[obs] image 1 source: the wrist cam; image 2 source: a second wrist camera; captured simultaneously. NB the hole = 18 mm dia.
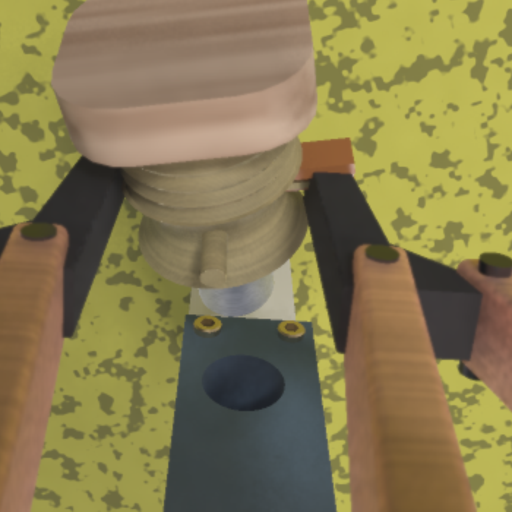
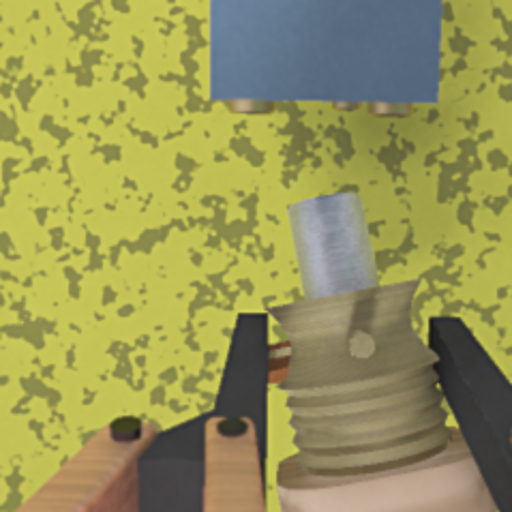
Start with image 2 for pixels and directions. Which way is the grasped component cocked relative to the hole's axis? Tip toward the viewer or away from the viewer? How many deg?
away, 16 degrees
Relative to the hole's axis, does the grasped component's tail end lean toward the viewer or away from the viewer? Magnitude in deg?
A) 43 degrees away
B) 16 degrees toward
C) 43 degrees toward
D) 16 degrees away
B
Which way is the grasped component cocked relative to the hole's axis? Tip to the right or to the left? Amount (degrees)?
left, 13 degrees
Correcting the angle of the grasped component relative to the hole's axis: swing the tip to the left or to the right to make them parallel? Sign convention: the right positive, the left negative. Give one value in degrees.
+13
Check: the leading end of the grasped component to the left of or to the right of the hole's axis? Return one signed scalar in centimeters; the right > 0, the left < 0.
+0.27
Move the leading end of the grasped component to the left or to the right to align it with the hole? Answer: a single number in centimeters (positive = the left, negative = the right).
+0.27
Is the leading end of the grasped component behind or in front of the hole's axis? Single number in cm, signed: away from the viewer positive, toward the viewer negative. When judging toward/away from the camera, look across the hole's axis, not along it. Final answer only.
+0.45
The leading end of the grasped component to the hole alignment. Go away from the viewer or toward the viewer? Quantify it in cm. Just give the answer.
toward, 0.45 cm
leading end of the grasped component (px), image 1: (237, 287)
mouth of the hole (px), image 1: (243, 381)
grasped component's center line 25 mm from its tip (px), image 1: (219, 202)
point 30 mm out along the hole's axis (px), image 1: (255, 262)
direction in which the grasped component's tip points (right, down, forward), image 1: [0.11, 0.76, 0.64]
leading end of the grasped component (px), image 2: (323, 200)
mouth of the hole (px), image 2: (312, 100)
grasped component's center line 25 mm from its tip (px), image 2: (347, 318)
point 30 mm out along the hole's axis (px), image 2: (309, 246)
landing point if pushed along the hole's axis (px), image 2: (326, 101)
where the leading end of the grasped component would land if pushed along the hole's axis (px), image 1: (230, 367)
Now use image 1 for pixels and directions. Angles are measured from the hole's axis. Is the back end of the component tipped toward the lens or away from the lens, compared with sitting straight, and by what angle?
Toward the lens, 17°
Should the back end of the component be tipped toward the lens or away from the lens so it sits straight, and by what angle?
Away from the lens, 17°
